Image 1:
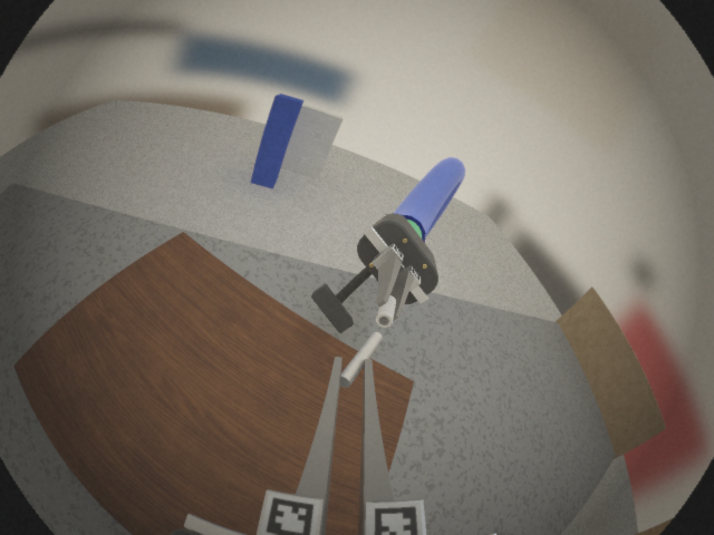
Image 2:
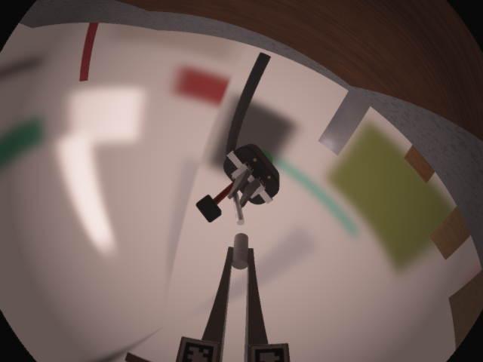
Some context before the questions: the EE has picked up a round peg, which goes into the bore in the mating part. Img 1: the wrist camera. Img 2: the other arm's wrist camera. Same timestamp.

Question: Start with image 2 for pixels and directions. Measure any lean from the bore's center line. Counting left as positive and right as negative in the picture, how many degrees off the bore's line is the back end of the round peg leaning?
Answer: 11°

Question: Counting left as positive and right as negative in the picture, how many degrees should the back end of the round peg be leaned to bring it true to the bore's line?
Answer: -11°

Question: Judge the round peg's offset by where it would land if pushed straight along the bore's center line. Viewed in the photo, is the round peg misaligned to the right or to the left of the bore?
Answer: Left

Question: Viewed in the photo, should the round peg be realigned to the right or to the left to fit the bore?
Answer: Right

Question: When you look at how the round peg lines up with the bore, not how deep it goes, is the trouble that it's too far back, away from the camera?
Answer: No

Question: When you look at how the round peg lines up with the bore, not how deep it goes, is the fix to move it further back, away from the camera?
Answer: Yes

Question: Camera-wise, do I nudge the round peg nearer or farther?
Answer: farther

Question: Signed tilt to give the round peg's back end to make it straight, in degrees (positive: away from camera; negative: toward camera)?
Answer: +5°

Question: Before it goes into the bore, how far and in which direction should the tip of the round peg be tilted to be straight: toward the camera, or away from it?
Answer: 5° toward the camera

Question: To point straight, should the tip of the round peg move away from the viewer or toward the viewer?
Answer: toward
